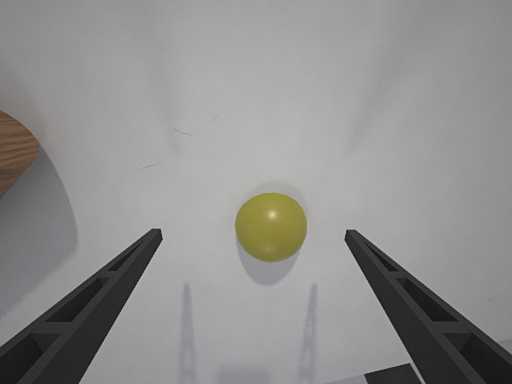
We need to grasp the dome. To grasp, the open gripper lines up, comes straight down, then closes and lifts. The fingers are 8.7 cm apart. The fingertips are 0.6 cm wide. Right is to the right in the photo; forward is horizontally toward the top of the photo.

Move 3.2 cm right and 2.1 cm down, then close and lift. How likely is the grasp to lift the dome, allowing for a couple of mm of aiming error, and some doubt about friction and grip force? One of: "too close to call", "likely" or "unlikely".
unlikely
